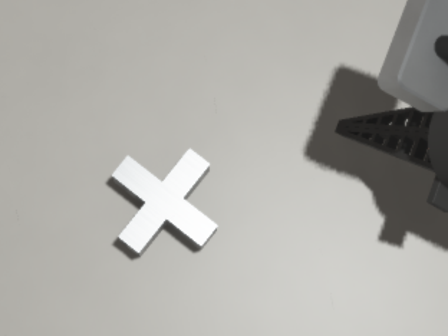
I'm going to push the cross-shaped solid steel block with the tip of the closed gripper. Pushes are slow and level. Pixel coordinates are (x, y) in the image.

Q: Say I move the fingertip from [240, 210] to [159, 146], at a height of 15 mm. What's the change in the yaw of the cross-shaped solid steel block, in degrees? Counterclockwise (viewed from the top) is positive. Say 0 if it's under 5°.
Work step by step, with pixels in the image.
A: In the image, it goes mostly left.
The center of mass is at [164, 203].
The push's line passes above the center of mass.
Pushing left, above the center of mass, turns it counterclockwise.
Answer: 45
